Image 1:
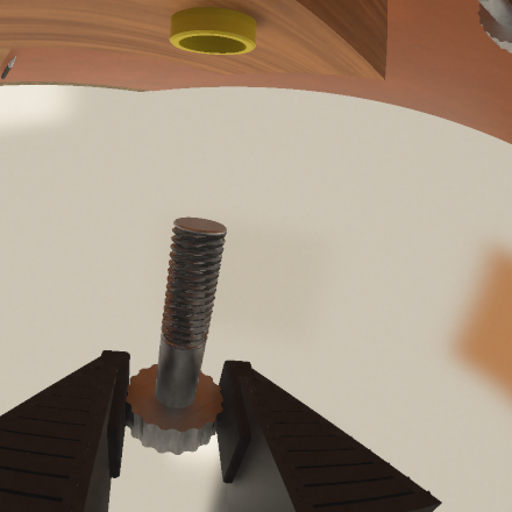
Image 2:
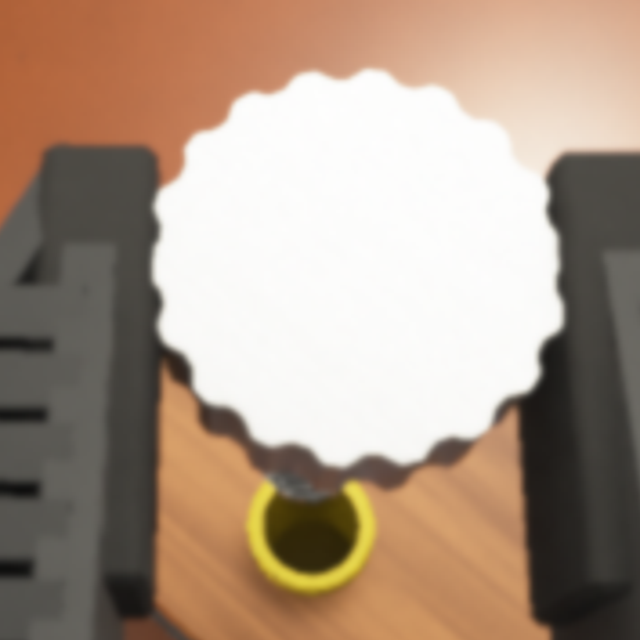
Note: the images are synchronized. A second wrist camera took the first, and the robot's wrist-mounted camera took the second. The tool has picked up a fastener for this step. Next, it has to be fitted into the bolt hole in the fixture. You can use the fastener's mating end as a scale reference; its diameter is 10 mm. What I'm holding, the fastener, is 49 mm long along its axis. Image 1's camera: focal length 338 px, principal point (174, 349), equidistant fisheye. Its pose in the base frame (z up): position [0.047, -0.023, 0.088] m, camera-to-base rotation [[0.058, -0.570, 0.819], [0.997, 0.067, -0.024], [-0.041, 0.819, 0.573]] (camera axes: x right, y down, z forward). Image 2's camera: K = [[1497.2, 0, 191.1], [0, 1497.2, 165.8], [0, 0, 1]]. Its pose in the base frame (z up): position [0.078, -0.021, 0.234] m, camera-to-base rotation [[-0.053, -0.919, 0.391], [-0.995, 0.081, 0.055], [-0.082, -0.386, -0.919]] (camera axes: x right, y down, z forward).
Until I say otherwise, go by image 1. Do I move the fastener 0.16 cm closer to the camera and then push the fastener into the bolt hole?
Not yet. Tilt the fastener's rear end 4.0 degrees right, pivoting on its tip. Then make that move, and push it straight in.
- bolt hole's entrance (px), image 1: (212, 44)
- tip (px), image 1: (200, 223)
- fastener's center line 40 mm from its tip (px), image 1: (175, 391)
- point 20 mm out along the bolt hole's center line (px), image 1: (205, 158)
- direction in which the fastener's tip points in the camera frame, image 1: [0.11, -0.81, -0.58]
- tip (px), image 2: (307, 446)
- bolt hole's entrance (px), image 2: (310, 525)
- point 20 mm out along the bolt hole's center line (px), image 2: (309, 490)
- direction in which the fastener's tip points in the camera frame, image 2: [0.01, 0.39, 0.92]
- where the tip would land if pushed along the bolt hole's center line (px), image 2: (310, 509)
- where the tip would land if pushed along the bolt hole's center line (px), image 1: (211, 47)
